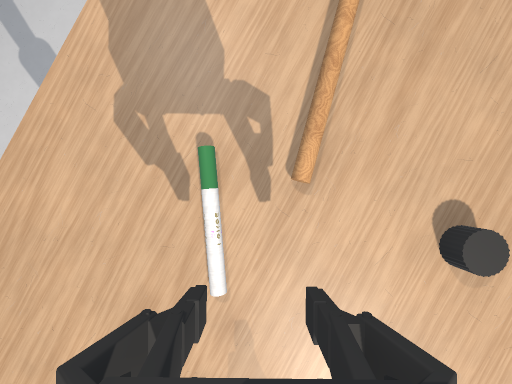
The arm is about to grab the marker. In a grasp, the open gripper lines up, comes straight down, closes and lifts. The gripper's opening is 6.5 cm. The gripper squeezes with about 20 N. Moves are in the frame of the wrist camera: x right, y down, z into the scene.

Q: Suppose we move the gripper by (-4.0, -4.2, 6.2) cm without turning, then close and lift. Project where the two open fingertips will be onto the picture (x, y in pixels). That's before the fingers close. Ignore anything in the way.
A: (178, 225) and (248, 226)

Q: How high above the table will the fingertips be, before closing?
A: 1.5 cm

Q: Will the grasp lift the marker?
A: No
